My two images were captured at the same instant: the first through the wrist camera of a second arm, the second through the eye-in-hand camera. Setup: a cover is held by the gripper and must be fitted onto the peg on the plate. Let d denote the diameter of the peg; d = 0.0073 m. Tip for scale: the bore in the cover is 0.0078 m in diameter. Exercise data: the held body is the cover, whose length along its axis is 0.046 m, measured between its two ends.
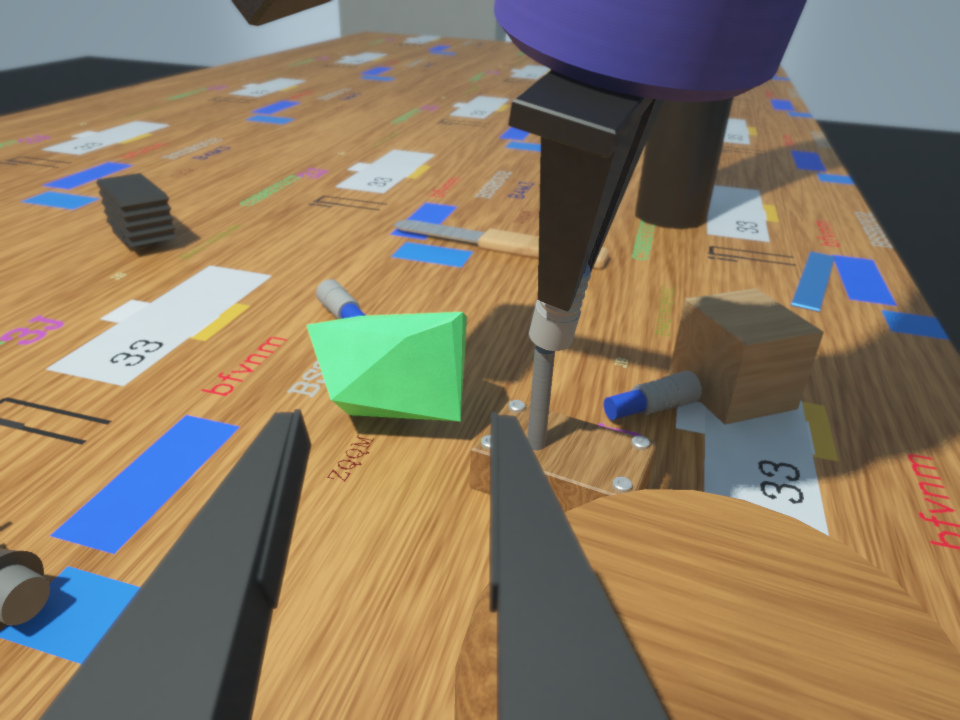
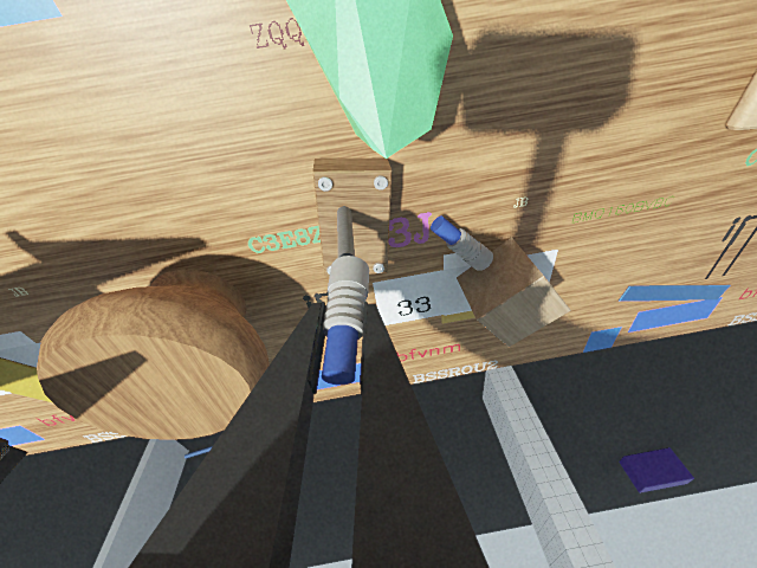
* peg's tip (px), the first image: (545, 349)
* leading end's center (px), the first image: (550, 336)
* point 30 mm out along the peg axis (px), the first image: (552, 270)
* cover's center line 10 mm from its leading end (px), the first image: (556, 314)
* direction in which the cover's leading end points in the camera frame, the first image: [-0.14, 0.73, 0.67]
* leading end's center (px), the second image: (350, 268)
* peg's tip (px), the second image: (346, 260)
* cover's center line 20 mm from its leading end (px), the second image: (345, 309)
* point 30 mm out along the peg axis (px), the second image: (349, 311)
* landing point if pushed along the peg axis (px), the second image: (349, 262)
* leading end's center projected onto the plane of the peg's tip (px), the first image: (549, 348)

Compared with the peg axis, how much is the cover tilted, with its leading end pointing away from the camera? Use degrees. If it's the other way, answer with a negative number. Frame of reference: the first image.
10

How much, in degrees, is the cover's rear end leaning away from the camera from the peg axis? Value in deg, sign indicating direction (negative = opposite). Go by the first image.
-10

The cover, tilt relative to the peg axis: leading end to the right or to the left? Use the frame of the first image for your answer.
left

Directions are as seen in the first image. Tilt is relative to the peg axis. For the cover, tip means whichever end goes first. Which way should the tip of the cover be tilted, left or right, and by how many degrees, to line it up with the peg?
Right, 8 degrees

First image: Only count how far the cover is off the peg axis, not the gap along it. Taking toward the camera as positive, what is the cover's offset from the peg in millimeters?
-0.9 mm

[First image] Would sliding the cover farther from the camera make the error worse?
Yes

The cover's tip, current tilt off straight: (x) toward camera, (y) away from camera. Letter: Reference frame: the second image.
x

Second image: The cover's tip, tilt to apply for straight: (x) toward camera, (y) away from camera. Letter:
y
